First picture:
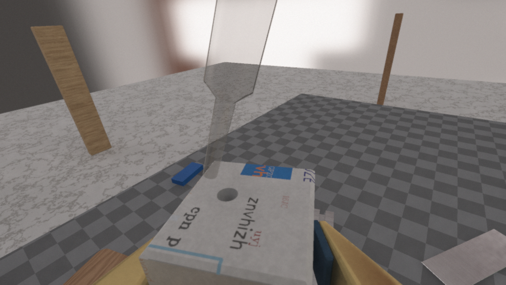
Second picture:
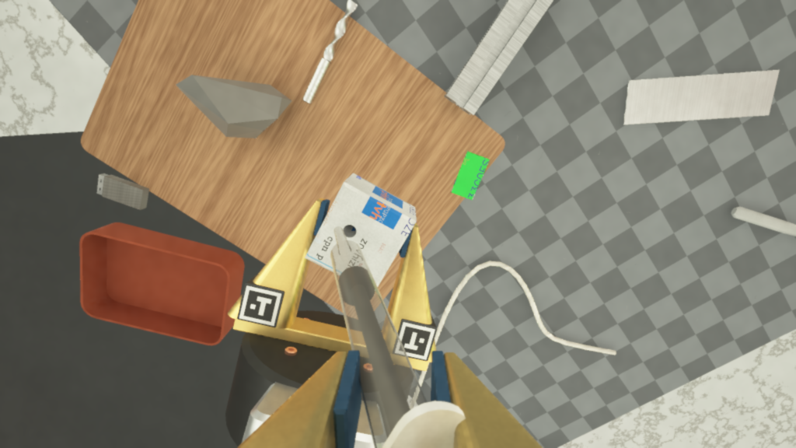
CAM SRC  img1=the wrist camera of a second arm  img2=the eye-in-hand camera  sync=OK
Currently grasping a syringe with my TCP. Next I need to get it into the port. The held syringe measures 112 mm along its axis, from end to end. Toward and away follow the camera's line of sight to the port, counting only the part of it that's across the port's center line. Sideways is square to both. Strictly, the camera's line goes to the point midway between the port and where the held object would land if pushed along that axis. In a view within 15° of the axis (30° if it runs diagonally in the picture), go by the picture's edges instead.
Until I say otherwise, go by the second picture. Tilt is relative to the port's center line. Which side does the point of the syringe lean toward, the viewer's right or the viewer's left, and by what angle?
The viewer's left, 16.8°
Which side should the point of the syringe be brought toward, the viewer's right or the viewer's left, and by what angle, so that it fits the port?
The viewer's right, 16.8°
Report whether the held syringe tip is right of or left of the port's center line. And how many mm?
left, 4 mm
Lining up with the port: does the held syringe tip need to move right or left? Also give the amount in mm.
right, 4 mm
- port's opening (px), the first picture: x=227, y=194
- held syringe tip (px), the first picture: x=209, y=174
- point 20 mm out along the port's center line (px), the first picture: x=218, y=120
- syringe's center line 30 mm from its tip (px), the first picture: x=236, y=48
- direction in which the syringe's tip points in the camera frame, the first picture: [-0.26, 0.86, 0.43]
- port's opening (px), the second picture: x=349, y=231
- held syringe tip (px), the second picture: x=338, y=230
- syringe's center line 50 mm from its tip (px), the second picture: x=360, y=297
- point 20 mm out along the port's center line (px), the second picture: x=341, y=247
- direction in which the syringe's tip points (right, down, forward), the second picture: [-0.28, -0.35, 0.89]
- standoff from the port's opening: 6 mm
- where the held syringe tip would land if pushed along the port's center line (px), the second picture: x=340, y=226
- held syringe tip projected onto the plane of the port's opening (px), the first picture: x=212, y=192
